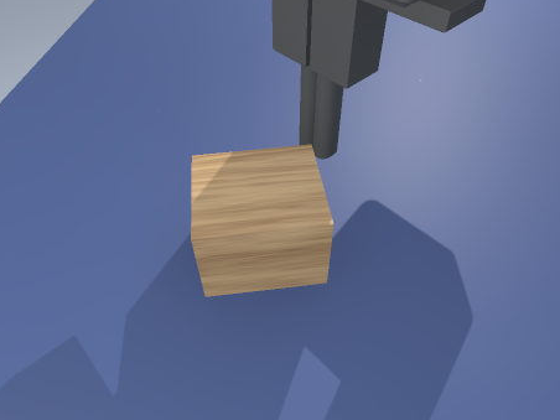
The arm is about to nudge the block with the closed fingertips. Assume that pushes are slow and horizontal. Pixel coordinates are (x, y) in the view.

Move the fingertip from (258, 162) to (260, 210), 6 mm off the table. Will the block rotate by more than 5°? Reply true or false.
false
